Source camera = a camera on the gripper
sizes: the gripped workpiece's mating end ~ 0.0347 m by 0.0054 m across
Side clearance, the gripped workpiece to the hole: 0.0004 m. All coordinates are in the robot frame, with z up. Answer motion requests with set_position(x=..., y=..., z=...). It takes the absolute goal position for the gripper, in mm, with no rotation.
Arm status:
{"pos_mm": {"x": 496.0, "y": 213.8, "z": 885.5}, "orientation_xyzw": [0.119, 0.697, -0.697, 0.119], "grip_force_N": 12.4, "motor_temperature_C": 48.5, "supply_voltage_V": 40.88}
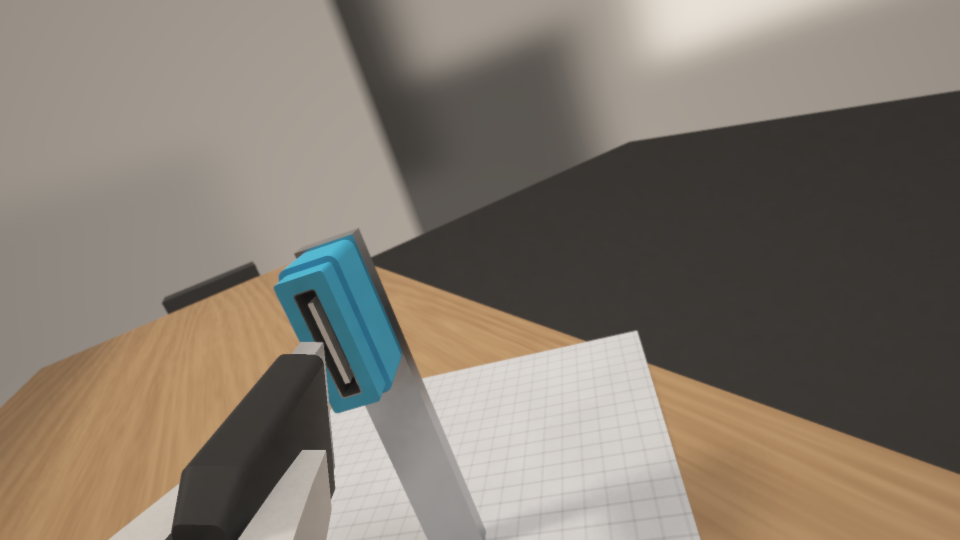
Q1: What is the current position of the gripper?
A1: {"x": 496.0, "y": 213.8, "z": 885.5}
